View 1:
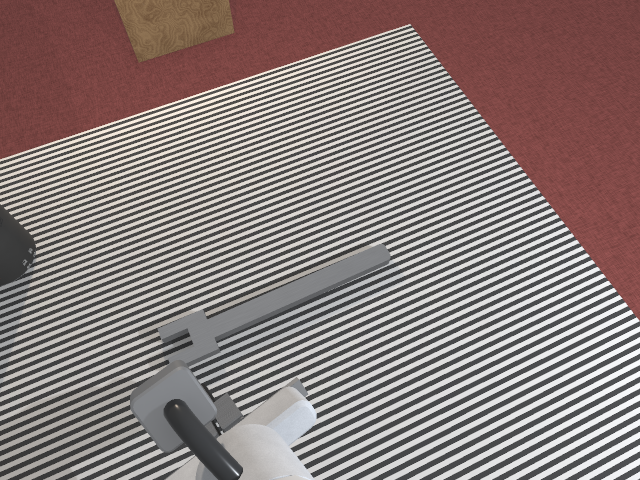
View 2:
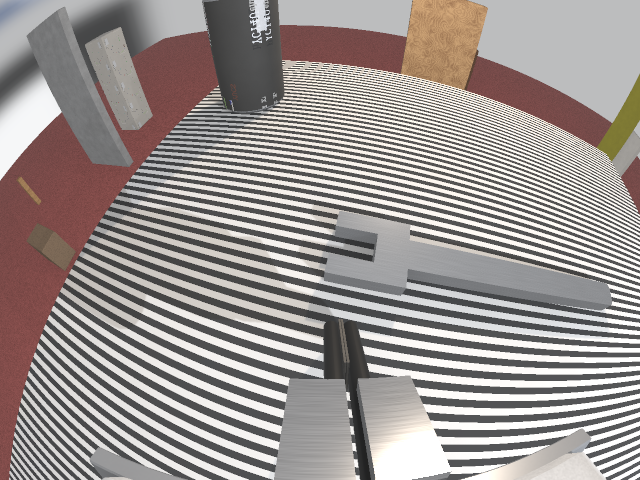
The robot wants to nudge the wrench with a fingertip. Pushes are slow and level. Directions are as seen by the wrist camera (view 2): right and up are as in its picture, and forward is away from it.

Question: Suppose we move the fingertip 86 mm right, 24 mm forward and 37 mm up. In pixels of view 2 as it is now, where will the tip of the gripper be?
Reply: (473, 251)

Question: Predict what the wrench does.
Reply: It slides, and turns clockwise by about 15° (seen from above).
